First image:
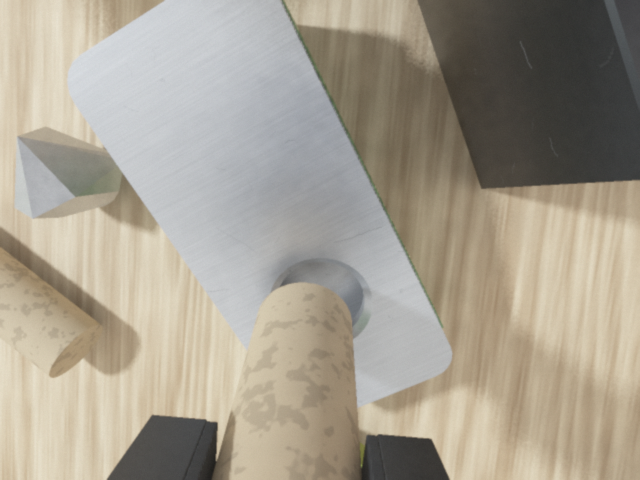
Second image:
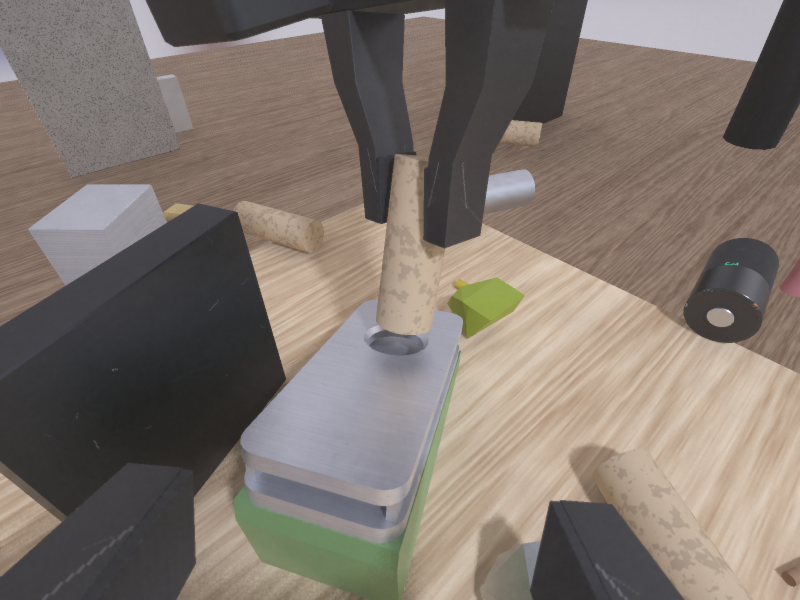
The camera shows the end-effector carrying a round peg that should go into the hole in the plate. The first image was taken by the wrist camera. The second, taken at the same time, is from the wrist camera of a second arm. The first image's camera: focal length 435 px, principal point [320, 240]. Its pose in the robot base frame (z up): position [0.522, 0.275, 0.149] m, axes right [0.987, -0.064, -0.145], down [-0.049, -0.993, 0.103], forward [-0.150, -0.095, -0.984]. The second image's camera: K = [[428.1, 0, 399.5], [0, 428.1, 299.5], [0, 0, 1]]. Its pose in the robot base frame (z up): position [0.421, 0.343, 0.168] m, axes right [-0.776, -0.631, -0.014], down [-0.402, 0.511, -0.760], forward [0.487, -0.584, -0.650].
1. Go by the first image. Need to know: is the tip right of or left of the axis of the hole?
left
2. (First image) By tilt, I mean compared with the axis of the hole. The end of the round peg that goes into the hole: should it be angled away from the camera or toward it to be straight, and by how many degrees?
Away from the camera, 3°
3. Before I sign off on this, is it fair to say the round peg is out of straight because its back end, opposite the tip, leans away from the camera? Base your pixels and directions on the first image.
Yes
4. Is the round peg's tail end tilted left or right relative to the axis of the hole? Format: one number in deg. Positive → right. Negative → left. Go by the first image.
-1
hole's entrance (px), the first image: [320, 305]
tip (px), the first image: [304, 323]
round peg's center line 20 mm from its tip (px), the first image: [298, 383]
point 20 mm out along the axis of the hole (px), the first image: [320, 351]
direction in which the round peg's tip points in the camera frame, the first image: [0.03, -0.42, 0.91]
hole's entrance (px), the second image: [396, 338]
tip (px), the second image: [403, 321]
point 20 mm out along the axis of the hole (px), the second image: [399, 295]
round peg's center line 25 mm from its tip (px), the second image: [412, 263]
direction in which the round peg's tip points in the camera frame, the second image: [-0.13, 0.92, 0.38]
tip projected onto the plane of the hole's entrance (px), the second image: [402, 342]
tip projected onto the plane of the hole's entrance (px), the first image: [305, 303]
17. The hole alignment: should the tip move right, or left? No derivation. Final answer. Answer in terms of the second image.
left
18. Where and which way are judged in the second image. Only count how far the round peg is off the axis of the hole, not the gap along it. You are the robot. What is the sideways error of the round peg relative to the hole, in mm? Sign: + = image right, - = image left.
+2.6 mm
